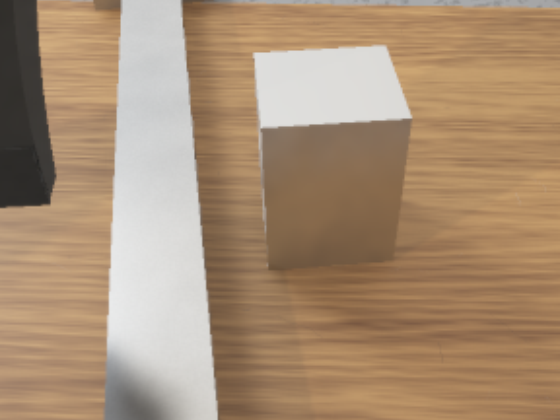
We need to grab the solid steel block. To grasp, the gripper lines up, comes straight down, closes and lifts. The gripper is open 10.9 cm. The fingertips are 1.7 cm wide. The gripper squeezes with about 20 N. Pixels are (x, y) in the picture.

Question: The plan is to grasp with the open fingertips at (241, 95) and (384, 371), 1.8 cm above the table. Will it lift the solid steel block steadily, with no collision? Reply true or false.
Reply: true
